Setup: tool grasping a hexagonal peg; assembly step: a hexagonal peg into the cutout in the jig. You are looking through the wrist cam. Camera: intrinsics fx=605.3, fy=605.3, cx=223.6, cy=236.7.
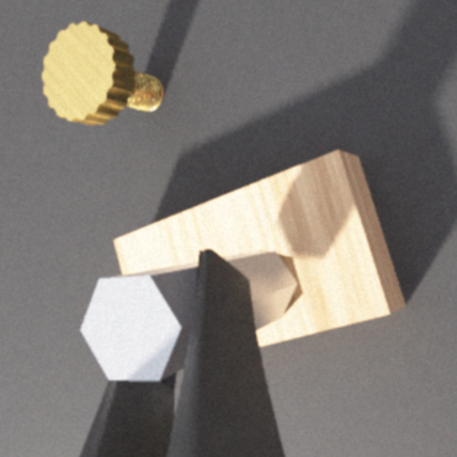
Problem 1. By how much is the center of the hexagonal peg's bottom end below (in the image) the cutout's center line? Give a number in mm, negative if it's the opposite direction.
-0.1
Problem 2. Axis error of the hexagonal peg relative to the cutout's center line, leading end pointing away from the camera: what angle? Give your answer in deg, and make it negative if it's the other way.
5
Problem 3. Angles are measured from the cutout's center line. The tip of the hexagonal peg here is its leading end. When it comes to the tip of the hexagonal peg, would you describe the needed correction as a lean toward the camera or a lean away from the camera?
Toward
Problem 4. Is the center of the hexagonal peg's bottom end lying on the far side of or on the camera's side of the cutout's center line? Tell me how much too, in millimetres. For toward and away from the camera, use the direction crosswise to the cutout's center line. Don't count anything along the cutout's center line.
2.5 mm to the camera's side
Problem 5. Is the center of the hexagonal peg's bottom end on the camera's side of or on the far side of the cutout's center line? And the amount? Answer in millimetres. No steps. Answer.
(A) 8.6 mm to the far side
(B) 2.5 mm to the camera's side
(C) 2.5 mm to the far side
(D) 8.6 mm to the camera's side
B
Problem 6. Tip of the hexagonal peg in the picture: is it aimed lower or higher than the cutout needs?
higher
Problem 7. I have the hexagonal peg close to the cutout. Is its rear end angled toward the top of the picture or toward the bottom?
Bottom
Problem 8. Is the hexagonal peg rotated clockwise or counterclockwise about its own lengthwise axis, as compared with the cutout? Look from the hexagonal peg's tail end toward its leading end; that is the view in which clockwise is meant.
counterclockwise
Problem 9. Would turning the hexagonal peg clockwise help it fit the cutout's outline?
Yes.
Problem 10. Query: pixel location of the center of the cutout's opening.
(269, 283)
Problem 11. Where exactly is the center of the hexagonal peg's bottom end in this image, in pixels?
(260, 285)
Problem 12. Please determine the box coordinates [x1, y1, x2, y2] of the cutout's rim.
[239, 249, 302, 318]
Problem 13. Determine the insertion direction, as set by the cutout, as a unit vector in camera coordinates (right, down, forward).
[0.50, -0.02, 0.87]
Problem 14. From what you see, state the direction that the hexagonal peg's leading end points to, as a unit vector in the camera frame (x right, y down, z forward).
[0.41, -0.05, 0.91]
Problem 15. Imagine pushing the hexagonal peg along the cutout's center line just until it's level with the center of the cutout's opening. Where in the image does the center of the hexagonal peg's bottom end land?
(275, 282)
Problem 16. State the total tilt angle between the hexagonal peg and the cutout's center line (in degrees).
6
